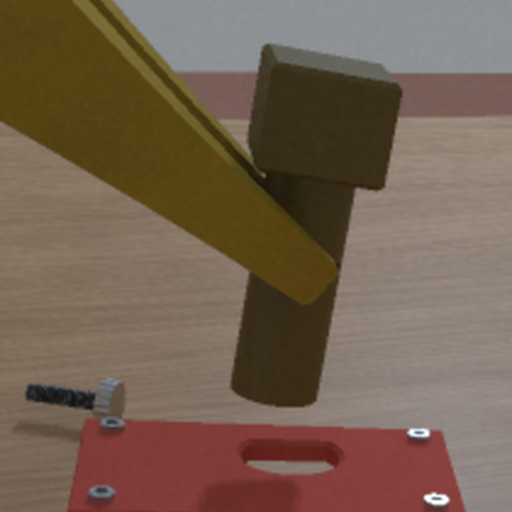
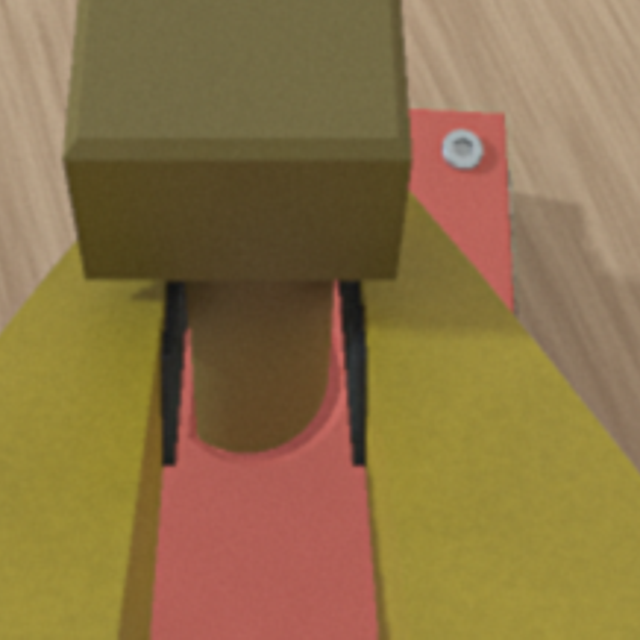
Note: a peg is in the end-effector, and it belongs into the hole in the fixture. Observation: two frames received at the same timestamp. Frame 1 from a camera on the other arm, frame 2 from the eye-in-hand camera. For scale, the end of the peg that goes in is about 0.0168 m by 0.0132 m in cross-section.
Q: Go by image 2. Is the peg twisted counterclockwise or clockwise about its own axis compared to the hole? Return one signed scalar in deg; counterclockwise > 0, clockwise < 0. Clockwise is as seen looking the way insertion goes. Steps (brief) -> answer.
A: Across its tip, its midline runs from (182, 368) to (311, 368)
Matched to the hole, that would run from (182, 365) to (311, 371)
So it's rolled about 3° counterclockwise
Answer: +3
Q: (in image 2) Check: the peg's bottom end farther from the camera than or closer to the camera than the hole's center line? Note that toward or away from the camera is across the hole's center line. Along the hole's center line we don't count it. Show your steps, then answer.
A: Image 2: tip at (246, 368), hole at (256, 364)
Image 1: tip at (273, 391), hole at (290, 453)
Let g be the gap along the axis, d the offset away from image 2's camera, and s the offset to the right in image 2
s ≈ -1.0 mm
In image 2 it looks -0.4 mm out along the axis: 0.28 g + 0.96 d + 0.01 s = -0.4
In image 1 it looks 11.7 mm out along the axis: 0.92 g + 0.01 d - 0.39 s = 11.7
Solving: g = 12.3 mm, d = -4.0 mm
Answer: closer
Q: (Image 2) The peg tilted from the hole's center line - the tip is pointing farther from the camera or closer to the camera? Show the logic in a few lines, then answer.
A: Tip at (246, 368)
50 mm back along its center line: (241, 113)
If it were straight, that would be at (259, 177)
The difference has a component of 63.8 px farther from the camera
At about 12.18 px/mm, that's 63.8 / 12.18 = 5.2 mm
Its rear end leans asin(5.2 / 50) = 6° that way, so its tip points closer to the camera
Answer: closer
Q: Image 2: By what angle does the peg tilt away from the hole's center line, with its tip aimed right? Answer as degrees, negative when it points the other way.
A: +2
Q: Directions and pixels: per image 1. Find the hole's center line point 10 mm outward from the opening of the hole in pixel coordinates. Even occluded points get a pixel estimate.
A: (294, 405)
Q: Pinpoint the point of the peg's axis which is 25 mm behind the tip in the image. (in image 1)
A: (295, 269)
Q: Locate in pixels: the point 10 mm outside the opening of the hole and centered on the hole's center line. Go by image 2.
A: (258, 336)
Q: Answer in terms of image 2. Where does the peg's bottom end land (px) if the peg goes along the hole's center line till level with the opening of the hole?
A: (244, 402)
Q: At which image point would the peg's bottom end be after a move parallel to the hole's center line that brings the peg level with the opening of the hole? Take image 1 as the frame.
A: (270, 450)
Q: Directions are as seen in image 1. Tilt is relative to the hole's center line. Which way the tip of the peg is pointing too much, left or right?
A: It points too much to the left.
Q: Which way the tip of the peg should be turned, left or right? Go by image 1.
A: It should be turned to the right.
